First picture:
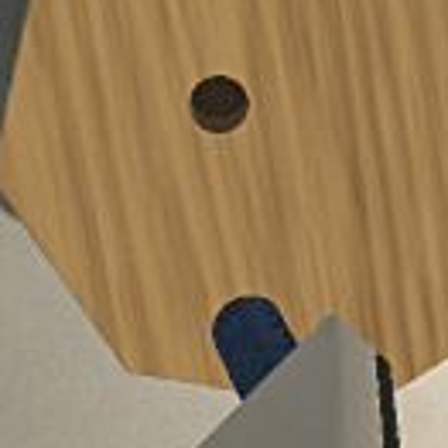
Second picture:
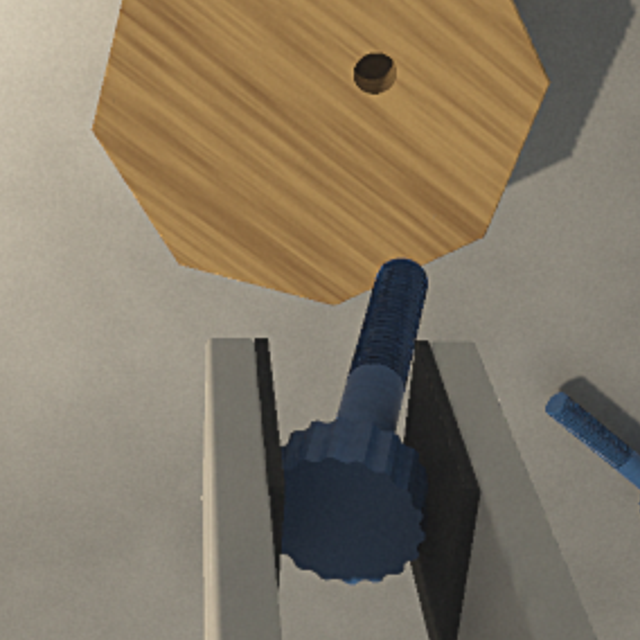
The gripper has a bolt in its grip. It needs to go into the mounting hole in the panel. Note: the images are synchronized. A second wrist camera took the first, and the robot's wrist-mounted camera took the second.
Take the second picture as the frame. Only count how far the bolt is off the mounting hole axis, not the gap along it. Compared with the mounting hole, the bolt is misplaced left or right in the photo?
Left
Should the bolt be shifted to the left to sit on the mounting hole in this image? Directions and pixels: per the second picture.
No
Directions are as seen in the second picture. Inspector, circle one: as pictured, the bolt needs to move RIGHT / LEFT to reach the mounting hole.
Right
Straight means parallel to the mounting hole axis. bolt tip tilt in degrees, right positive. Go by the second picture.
12
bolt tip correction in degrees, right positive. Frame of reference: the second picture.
-12
